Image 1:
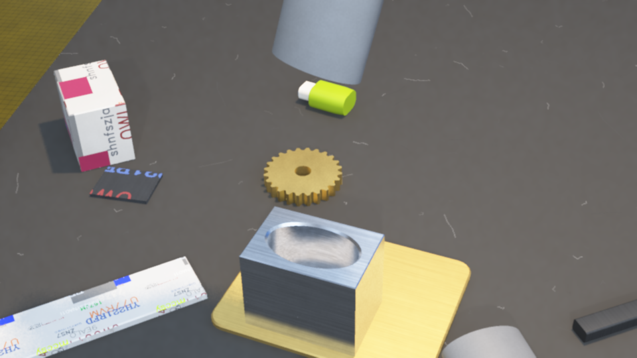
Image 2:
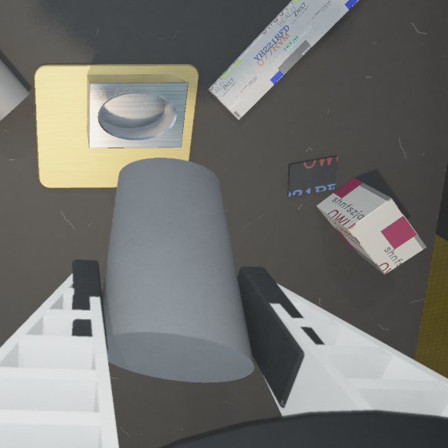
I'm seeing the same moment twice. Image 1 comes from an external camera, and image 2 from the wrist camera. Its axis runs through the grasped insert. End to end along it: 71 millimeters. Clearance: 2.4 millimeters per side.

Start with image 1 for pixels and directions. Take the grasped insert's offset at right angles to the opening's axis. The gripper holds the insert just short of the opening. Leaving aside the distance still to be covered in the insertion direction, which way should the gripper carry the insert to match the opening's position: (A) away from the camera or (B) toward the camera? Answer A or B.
B
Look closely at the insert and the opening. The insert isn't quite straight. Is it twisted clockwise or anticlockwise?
clockwise
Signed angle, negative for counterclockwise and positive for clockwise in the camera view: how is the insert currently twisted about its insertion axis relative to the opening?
3°
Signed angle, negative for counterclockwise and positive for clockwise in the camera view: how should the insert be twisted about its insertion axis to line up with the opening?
-3°
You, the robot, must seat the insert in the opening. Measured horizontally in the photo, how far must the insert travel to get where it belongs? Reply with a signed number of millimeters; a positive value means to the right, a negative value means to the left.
-3 mm
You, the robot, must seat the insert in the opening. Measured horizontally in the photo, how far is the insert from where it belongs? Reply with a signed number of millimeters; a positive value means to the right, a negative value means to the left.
+3 mm
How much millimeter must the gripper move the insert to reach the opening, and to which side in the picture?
3 mm to the left
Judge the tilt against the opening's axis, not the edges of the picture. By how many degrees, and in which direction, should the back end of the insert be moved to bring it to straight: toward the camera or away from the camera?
10°, toward the camera
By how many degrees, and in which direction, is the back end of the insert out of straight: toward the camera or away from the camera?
10°, away from the camera
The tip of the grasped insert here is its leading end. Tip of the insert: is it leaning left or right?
Left.
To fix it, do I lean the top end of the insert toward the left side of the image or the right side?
Left side
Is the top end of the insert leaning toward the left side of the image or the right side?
Right side
